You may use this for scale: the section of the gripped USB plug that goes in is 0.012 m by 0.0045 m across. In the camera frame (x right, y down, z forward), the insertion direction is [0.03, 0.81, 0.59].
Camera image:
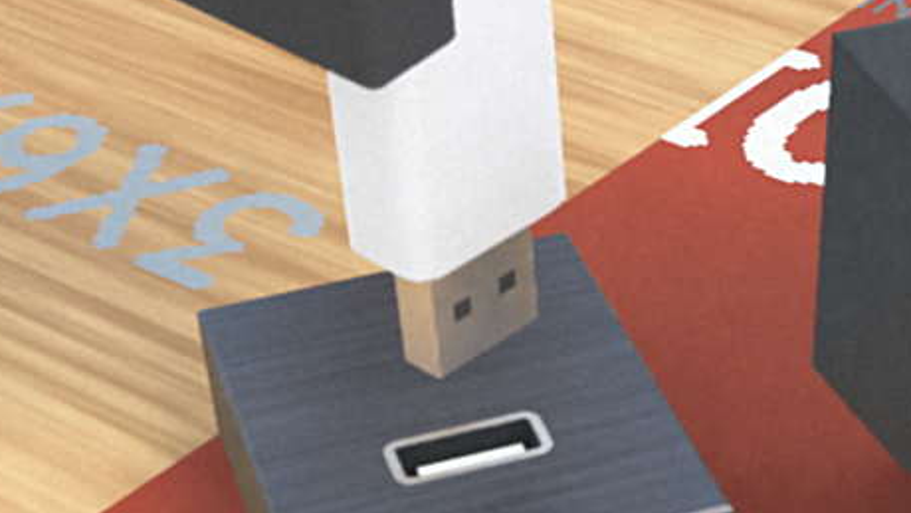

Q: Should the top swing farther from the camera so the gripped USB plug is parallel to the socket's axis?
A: yes
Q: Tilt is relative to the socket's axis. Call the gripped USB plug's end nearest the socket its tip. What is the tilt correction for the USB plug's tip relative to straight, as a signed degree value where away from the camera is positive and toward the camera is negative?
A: -2°
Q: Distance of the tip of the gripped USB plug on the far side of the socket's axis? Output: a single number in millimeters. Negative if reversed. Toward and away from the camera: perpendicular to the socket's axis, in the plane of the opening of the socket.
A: 0.3
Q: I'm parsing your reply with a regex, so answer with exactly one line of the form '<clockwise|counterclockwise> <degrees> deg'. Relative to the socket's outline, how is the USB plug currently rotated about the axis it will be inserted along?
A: counterclockwise 28 deg
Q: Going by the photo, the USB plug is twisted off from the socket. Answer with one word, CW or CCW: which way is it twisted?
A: CCW
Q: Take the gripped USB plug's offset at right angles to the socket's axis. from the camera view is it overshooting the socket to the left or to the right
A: to the right
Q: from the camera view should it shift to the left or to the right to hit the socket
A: to the left
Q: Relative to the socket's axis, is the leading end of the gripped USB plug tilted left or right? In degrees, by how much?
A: 0 degrees
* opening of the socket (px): [468, 447]
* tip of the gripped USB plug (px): [472, 340]
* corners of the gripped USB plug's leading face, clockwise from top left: [404, 361], [504, 300], [539, 318], [439, 381]
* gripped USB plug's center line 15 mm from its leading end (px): [456, 194]
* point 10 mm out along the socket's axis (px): [457, 354]
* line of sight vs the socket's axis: 55 degrees
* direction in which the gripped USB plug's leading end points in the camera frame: [0.02, 0.79, 0.62]
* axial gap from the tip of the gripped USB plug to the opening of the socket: 11.2 mm
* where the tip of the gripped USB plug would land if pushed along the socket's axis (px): [484, 444]
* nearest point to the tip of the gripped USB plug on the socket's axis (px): [455, 343]
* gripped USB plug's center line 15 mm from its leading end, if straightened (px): [455, 190]
